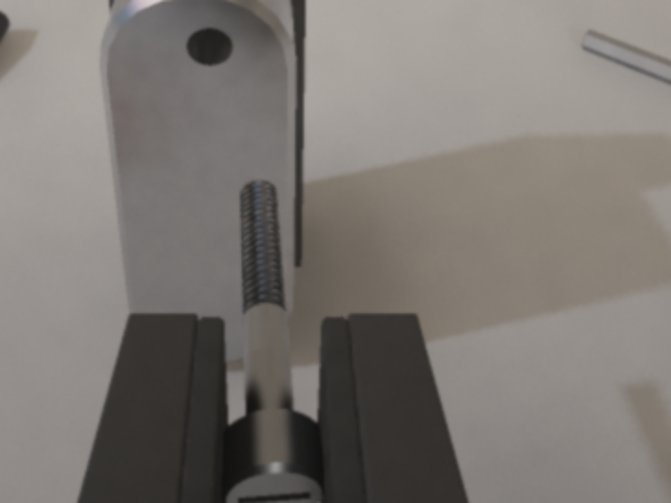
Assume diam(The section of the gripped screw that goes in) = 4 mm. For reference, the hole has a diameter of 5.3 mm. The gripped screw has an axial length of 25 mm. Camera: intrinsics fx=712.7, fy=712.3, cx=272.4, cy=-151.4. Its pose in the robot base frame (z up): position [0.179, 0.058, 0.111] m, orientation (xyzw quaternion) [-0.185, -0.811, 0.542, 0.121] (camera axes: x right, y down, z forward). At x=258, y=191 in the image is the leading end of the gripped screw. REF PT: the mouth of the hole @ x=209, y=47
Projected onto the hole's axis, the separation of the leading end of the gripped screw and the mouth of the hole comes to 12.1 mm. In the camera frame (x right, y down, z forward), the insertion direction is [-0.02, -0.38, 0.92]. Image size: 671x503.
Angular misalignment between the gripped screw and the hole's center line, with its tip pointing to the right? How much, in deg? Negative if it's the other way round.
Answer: -3
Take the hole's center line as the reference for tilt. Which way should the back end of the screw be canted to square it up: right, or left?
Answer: It should be canted left.
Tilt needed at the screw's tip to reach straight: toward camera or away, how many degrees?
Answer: Away, 3°
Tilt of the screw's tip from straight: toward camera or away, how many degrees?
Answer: Toward, 3°
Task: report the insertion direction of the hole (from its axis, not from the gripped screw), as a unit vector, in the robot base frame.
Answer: [-0.42, -0.91, 0.00]
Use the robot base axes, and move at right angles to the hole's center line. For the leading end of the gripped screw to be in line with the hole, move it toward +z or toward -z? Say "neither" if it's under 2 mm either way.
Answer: +z
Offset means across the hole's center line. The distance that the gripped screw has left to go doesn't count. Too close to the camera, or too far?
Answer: Too far.
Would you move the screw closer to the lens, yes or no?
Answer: Yes
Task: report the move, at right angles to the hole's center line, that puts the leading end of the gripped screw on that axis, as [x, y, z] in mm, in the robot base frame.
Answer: [5.0, -2.3, 8.9]
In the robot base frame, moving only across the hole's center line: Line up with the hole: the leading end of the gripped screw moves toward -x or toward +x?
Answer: +x
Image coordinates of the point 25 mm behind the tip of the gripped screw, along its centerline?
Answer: x=273, y=490
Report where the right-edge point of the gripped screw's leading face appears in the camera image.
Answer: x=277, y=191
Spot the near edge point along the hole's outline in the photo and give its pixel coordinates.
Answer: x=210, y=27
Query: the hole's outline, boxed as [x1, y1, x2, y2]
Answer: [186, 28, 232, 65]
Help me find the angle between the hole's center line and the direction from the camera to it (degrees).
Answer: 38°
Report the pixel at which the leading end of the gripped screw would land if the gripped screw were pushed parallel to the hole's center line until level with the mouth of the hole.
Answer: x=258, y=107
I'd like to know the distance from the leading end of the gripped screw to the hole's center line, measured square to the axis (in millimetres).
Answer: 10.4 mm
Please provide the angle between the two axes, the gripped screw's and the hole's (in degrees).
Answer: 4°
